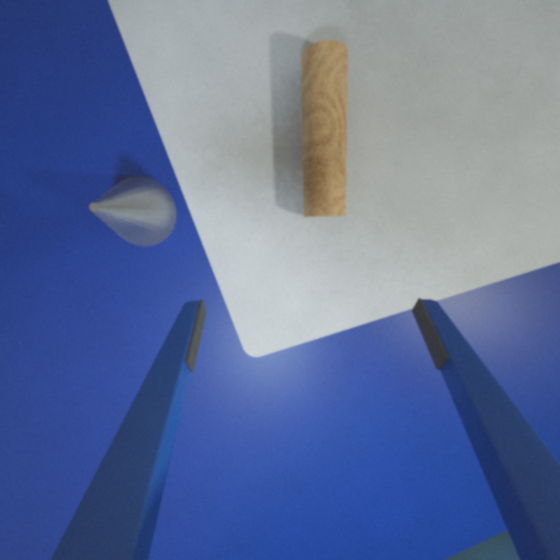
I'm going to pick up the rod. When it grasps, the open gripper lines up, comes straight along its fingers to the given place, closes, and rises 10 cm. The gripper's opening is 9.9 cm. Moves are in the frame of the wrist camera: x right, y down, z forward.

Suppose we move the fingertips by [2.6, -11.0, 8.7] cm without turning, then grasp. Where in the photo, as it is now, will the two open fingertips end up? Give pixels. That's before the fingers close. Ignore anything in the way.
[267, 155] and [393, 154]

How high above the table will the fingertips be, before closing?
3.5 cm

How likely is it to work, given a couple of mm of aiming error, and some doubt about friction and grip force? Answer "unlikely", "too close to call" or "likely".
unlikely
